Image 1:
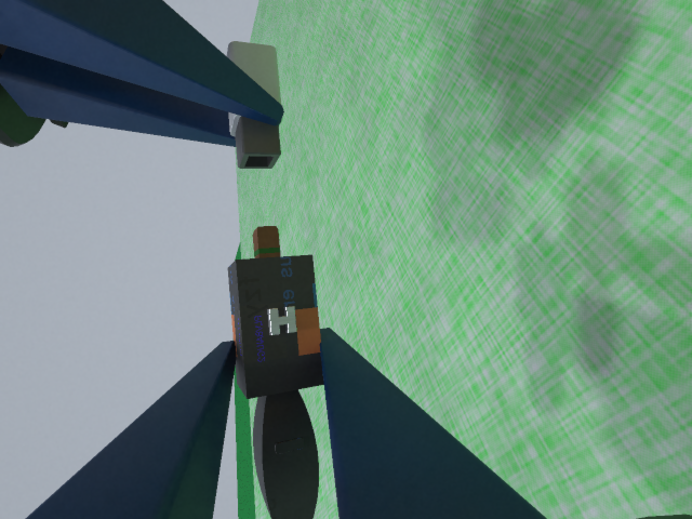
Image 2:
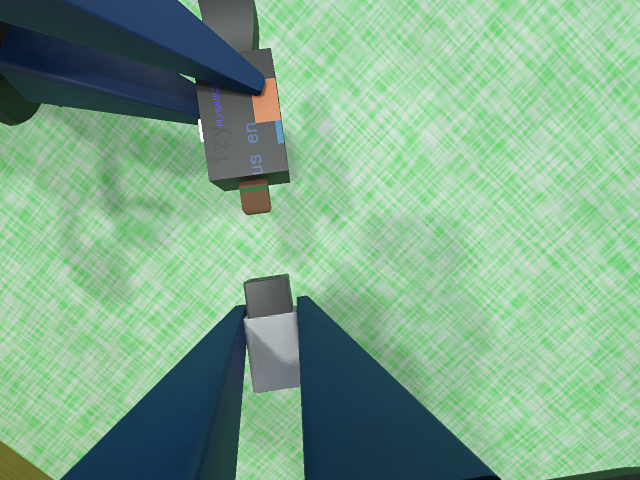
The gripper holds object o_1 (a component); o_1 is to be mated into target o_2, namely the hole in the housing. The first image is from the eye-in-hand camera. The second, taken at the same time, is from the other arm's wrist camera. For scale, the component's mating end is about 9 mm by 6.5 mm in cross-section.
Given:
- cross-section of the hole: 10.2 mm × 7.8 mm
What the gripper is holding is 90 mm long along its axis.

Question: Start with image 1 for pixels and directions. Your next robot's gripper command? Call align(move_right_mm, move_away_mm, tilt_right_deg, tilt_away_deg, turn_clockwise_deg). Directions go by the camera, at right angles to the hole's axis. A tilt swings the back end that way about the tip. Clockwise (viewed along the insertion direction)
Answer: align(0.0, 0.0, 0, 0, 0)

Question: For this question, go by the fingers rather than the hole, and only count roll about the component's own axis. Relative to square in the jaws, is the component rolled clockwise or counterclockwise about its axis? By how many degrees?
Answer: 17° clockwise
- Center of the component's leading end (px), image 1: (264, 228)
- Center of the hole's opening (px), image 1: (258, 161)
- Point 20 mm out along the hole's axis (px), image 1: (264, 223)
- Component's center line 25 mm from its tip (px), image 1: (271, 307)
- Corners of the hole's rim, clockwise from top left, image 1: (248, 155), (274, 156), (268, 167), (244, 166)
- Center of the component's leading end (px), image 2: (257, 213)
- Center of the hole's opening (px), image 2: (266, 277)
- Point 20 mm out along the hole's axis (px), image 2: (258, 217)
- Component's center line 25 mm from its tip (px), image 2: (247, 138)
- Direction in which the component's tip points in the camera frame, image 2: [0.14, 0.99, -0.01]
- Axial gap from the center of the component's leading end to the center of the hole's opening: 21.6 mm
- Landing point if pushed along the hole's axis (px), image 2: (266, 277)
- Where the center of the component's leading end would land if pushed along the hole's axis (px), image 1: (258, 161)
